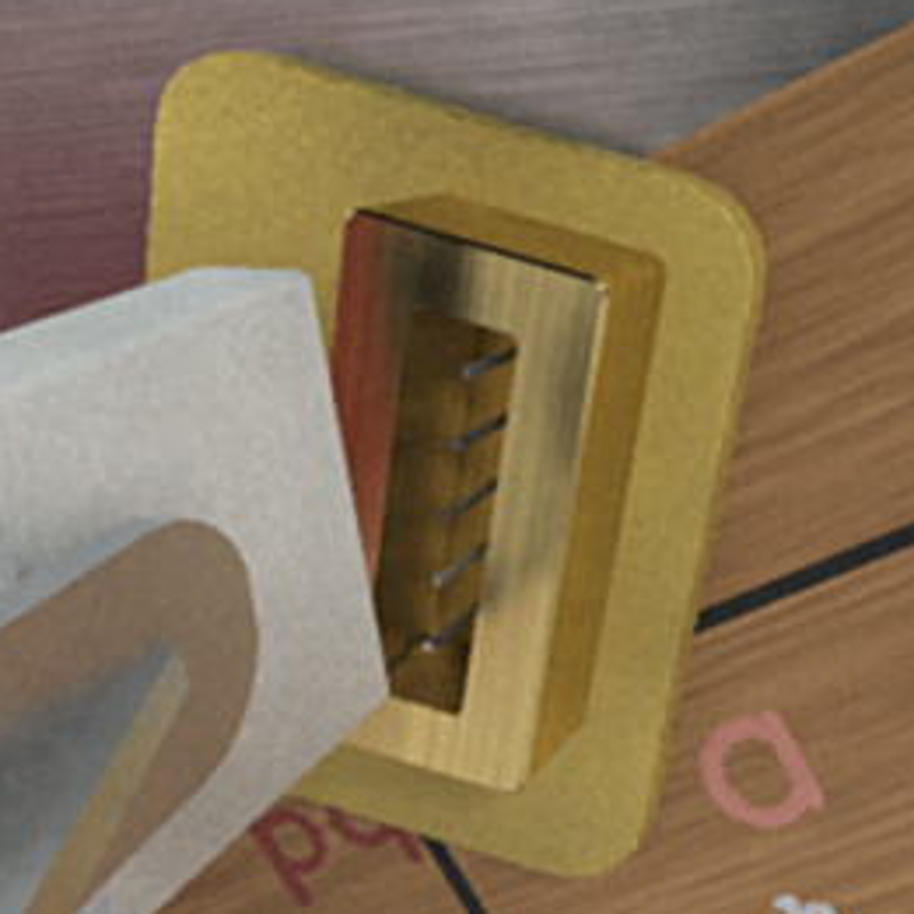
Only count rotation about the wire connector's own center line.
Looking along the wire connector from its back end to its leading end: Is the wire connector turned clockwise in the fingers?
No
